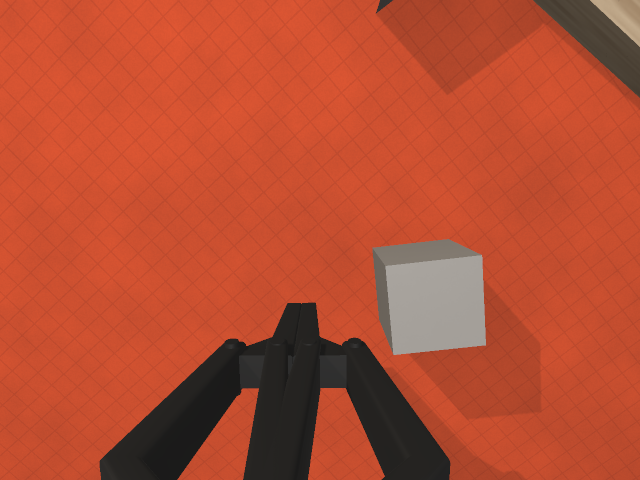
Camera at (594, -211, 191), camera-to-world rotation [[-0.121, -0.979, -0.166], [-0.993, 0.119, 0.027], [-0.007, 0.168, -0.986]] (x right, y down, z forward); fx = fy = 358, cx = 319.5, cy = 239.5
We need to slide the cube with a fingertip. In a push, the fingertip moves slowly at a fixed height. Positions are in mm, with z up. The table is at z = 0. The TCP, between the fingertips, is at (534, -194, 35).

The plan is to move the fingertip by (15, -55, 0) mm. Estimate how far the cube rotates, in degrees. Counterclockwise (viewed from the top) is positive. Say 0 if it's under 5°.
-33

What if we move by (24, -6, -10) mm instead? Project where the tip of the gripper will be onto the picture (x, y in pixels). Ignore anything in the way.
(308, 256)

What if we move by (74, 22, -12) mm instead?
(234, 158)
